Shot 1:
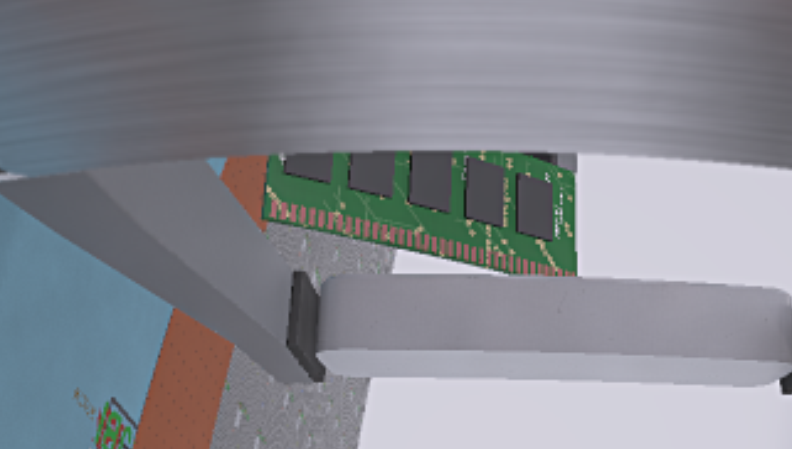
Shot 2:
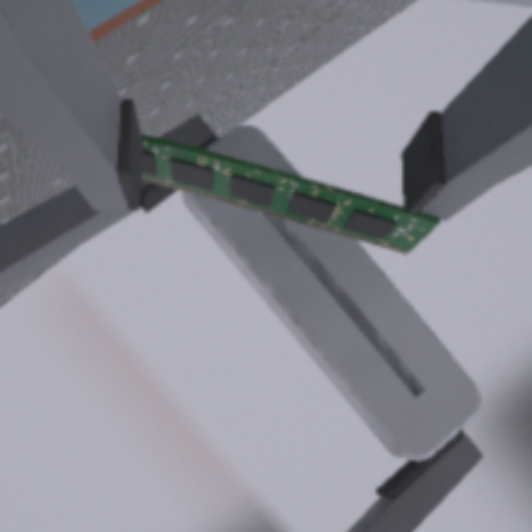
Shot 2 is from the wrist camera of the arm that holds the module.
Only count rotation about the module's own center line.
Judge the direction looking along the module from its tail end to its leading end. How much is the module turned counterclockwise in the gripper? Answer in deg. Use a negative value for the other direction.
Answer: -15
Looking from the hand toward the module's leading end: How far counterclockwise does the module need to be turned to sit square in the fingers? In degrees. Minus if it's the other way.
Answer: +15
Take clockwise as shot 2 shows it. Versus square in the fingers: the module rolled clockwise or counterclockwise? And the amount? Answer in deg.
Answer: Clockwise, 15 degrees
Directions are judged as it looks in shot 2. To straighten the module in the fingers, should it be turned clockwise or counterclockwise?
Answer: Counterclockwise
